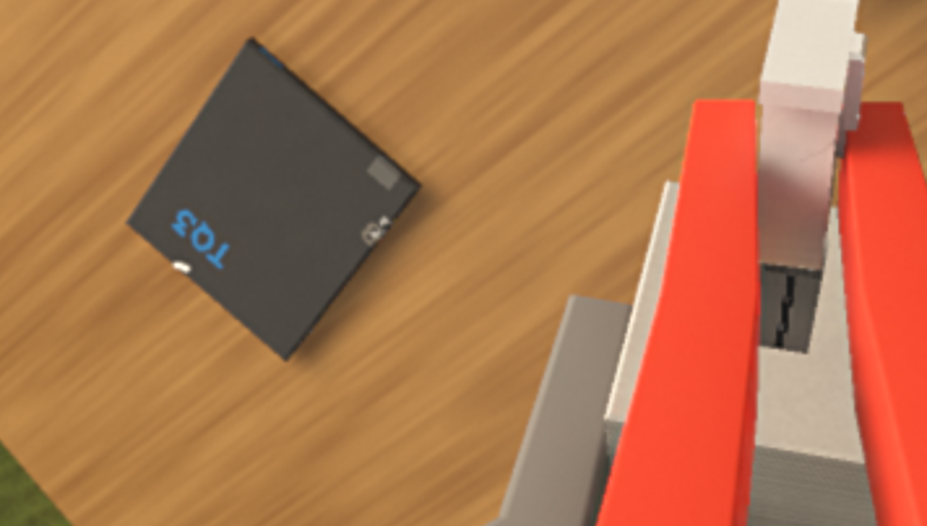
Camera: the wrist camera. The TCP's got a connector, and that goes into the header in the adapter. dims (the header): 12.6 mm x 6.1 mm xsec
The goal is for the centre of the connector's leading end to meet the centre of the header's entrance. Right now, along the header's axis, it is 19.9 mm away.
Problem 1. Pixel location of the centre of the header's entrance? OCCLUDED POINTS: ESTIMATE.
(786, 290)
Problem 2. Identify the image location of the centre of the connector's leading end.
(794, 223)
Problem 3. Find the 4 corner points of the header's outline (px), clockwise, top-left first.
(765, 229), (830, 239), (807, 354), (740, 343)
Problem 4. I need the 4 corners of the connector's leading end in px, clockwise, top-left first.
(769, 176), (834, 184), (821, 272), (751, 264)
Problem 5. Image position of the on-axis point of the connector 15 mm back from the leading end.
(808, 64)
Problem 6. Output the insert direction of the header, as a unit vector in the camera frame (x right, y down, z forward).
[0.00, 0.57, 0.82]
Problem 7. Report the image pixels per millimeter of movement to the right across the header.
11.0
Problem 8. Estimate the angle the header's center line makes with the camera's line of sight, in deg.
33°
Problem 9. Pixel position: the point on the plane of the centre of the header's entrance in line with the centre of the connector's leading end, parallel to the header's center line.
(787, 350)
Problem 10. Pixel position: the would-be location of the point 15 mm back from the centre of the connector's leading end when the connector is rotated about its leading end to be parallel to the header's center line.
(800, 107)
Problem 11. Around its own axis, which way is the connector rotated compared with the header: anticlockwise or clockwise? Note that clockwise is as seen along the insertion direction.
anticlockwise
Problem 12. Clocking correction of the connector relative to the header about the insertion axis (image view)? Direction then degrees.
CW 3 deg
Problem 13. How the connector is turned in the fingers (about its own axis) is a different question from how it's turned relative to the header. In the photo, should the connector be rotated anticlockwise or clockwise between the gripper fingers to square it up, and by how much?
It should be rotated 8° anticlockwise between the fingers.
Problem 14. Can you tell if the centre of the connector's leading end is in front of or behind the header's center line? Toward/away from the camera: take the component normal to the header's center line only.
in front
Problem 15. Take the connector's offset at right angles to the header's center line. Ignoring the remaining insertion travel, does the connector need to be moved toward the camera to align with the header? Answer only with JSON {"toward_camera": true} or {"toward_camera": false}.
{"toward_camera": false}
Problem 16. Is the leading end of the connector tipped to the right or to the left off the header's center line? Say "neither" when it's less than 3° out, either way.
neither
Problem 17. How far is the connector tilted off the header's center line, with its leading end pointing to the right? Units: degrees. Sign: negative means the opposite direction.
-2
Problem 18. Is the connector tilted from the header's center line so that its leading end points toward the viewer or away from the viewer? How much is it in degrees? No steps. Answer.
toward, 19°
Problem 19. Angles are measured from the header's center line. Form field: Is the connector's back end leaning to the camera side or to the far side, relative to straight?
The back end leans 19° to the far side.
